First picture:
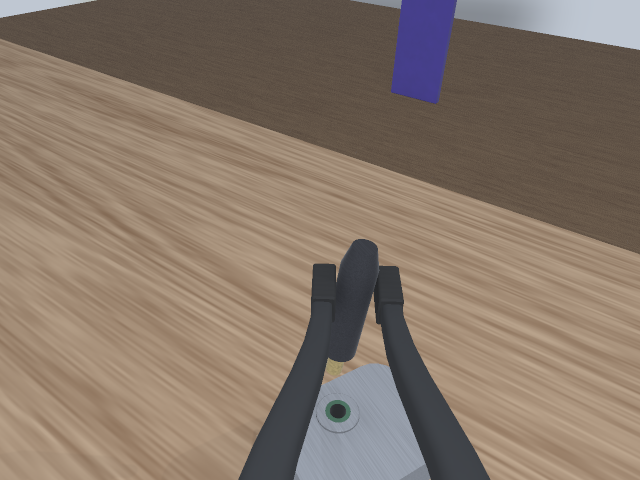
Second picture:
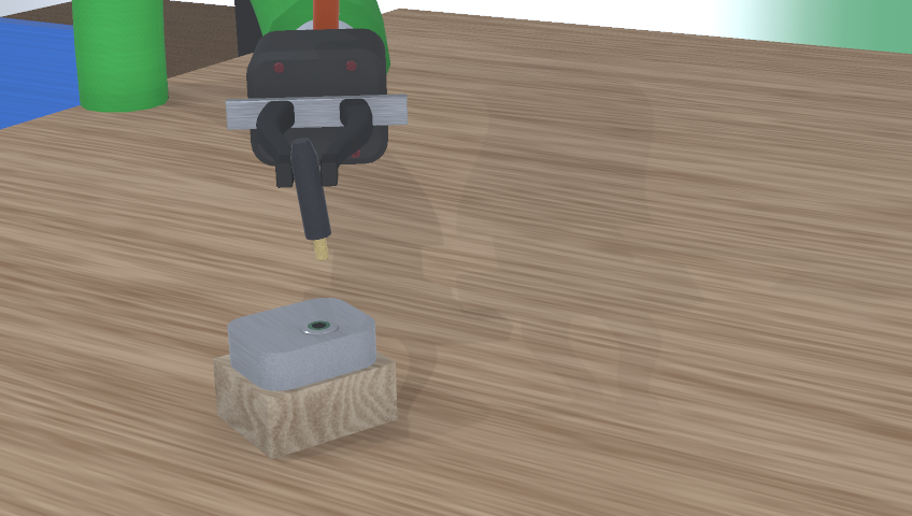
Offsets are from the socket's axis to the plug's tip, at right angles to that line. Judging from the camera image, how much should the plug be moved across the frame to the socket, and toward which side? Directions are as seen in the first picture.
3 mm toward the right

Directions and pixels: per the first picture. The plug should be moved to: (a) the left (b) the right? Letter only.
b

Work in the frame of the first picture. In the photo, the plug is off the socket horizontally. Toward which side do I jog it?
The right side

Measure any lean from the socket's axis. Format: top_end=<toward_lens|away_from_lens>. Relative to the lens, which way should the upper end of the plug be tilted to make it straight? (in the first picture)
top_end=toward_lens

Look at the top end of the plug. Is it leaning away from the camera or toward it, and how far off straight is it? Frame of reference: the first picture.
Away from the camera, 2 degrees

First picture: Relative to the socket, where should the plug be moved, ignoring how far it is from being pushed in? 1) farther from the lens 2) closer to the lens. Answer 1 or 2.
1

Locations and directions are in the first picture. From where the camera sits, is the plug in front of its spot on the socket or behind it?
in front

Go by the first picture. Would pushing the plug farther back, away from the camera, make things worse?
No

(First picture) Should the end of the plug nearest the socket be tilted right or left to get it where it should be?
right

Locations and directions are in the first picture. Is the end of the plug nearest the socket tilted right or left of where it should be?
left

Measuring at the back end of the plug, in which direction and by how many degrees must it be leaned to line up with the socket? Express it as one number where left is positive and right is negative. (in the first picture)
+7°
